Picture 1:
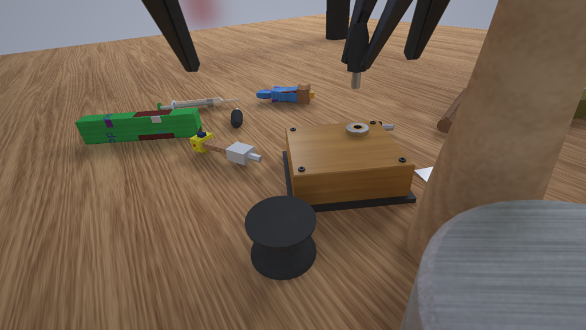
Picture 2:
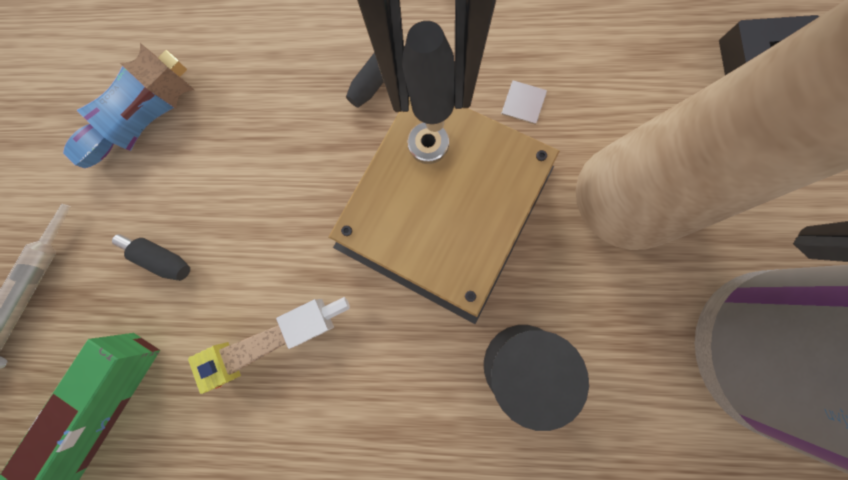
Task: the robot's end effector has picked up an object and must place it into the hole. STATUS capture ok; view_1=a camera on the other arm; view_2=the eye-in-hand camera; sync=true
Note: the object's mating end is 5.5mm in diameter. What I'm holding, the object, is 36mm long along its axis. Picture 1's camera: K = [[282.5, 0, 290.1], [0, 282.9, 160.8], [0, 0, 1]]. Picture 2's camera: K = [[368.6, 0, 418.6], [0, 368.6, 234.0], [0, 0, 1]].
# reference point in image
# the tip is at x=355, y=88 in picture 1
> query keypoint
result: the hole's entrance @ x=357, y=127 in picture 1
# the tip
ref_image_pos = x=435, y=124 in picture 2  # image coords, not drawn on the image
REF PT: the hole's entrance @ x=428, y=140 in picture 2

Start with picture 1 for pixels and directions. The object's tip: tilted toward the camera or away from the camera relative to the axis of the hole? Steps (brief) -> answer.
If it were straight, the object would be seen about 72° from end-on
It's seen about 75° from end-on
Its rear end leans 75 - 72 = 3° away from the camera, so its tip points toward the camera
Answer: Toward
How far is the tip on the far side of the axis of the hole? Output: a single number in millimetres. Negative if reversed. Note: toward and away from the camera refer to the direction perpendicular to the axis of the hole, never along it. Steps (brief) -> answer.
Picture 1: tip at x=355, y=88, hole at x=357, y=127
Picture 2: tip at x=435, y=124, hole at x=428, y=140
Let g be the gap along the axis, d the offset away from picture 1's camera, and s the offset to the right in picture 1
s ≈ -3.4 mm
In picture 1 it looks 23.6 mm out along the axis: 0.9 g + 0.43 d = 23.6
In picture 2 it looks 2.4 mm across the axis (right is positive): -0.65 d + 0.76 s = 2.4
Solving: g = 29.9 mm, d = -7.7 mm
Answer: -7.7
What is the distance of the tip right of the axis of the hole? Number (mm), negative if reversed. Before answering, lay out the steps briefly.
Tip at x=355, y=88, hole at x=357, y=127
Gap along the axis ≈ 29.9 mm
Pushed straight in, it lands at x=352, y=131
Its miss has a component of 5.1 px left
Scale that way ≈ 1.49 px/mm
Offset = 5.1 / 1.49 = 3.4 mm
Answer: -3.4
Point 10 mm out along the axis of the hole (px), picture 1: x=358, y=113
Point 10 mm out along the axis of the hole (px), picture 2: x=427, y=129
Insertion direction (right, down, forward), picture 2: [0.05, 0.15, 0.99]
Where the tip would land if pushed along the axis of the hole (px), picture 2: x=436, y=160
